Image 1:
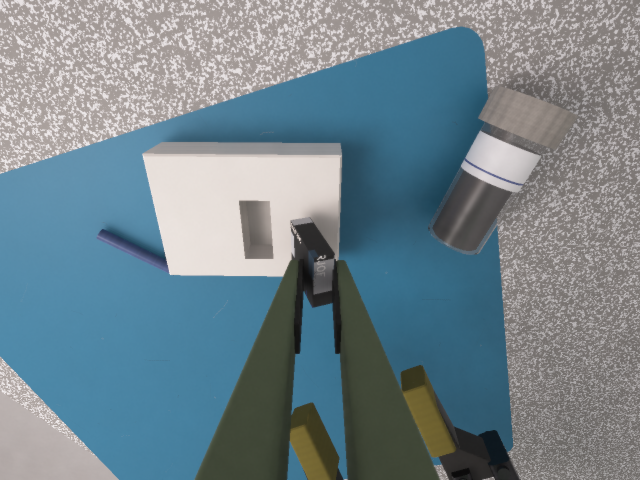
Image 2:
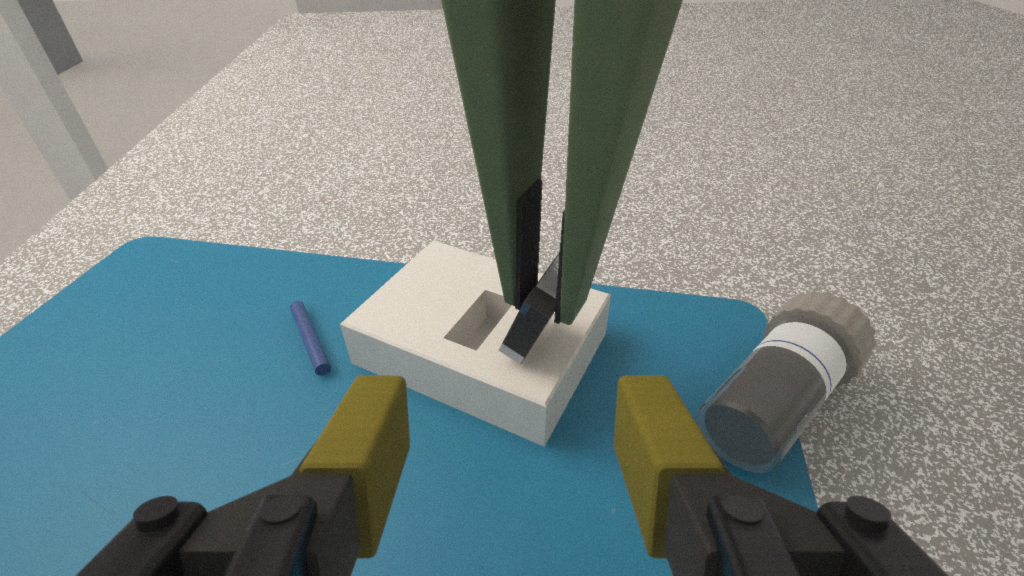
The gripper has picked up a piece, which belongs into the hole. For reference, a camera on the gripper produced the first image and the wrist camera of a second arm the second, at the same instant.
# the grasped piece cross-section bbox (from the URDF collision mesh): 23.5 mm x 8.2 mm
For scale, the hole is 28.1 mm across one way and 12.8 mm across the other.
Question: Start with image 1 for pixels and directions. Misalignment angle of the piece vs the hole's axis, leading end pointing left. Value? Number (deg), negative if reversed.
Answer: +22
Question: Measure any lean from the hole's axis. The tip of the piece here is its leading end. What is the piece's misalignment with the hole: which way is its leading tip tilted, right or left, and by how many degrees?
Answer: Left, 22 degrees
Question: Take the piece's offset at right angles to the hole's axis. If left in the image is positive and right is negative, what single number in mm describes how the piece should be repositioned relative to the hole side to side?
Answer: +19 mm
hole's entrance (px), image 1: (256, 231)
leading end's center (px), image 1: (300, 242)
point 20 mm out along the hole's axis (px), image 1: (248, 254)
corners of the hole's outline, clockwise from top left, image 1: (238, 200), (269, 200), (273, 259), (245, 258)
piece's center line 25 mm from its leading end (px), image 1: (320, 277)
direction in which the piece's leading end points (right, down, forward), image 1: [-0.34, -0.52, 0.78]
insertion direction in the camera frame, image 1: [0.01, -0.47, 0.88]
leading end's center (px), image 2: (526, 332)
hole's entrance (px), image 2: (481, 318)
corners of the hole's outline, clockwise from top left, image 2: (485, 289), (516, 300), (476, 350), (443, 338)
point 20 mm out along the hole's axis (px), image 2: (478, 272)
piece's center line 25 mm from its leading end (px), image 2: (551, 288)
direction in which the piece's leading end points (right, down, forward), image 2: [-0.27, 0.57, 0.78]
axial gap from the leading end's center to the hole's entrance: 4 mm
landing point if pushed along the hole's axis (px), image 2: (526, 341)
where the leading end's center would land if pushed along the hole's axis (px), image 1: (300, 237)
